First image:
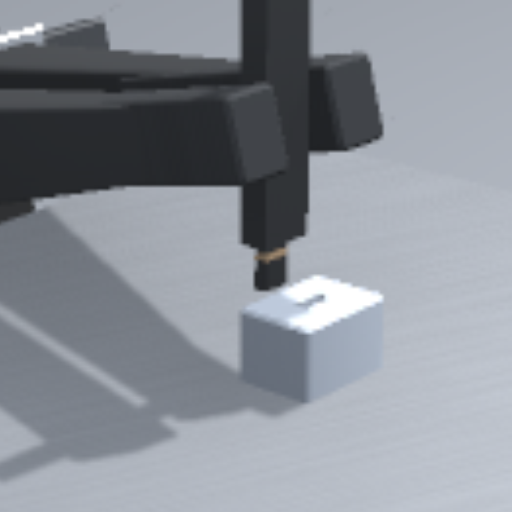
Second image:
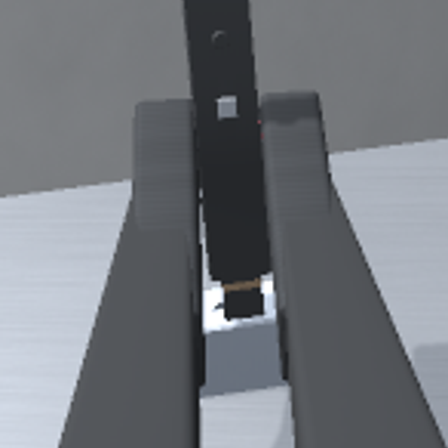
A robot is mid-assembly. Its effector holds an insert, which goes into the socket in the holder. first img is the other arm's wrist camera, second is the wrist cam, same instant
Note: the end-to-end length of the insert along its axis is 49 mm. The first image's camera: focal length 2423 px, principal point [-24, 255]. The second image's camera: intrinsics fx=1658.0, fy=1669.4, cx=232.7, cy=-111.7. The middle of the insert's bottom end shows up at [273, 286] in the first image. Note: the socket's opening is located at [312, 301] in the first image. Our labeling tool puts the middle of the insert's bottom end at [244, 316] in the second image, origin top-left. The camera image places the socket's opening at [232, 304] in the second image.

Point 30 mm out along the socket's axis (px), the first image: [313, 38]
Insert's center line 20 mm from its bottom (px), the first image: [274, 115]
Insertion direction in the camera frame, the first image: [0.05, 0.93, 0.35]
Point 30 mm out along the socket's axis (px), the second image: [210, 63]
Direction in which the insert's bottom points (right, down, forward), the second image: [0.09, 0.97, 0.21]
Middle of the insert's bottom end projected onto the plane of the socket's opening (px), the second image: [245, 322]
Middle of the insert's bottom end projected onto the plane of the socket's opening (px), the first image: [273, 293]
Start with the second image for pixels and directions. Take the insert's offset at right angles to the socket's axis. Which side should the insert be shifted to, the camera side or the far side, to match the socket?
The far side, 4.7 mm.
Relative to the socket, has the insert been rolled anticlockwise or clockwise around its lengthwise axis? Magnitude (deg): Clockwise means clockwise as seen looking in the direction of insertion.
Can't tell exactly from this view: probably between 25° clockwise and 4° anticlockwise. A closer look or another angle would help.
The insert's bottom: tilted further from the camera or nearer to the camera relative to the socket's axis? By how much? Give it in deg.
1° nearer
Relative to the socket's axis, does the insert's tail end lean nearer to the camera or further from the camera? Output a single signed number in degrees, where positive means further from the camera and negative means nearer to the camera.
1
